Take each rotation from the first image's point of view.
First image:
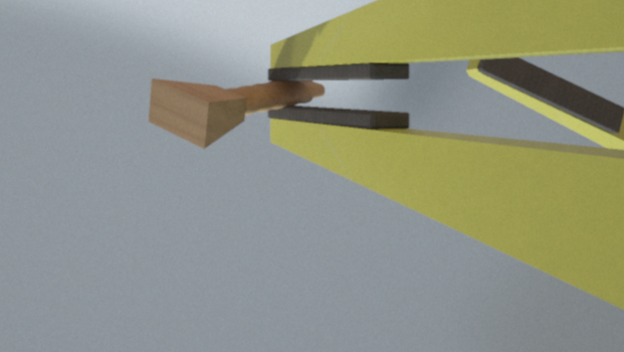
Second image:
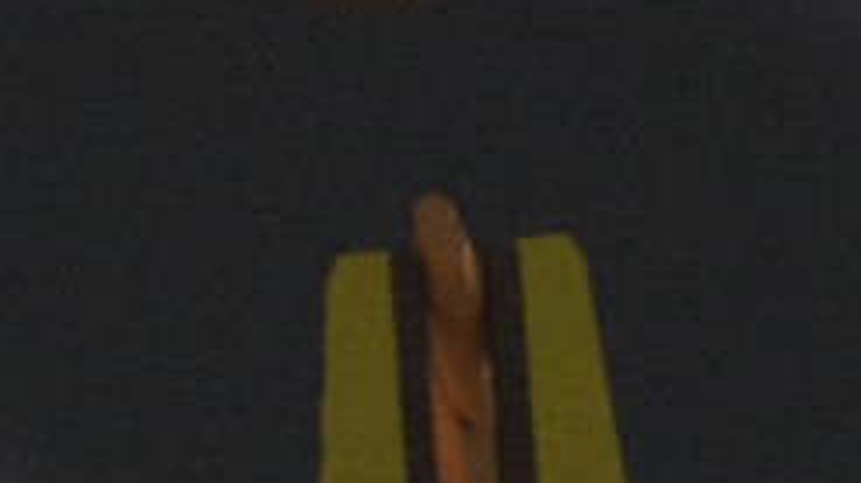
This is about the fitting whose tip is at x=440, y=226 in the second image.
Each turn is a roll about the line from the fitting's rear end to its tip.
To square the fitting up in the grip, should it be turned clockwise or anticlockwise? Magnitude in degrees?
anticlockwise, 15°

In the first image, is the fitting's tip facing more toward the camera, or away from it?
away

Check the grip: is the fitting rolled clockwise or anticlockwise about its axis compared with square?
clockwise
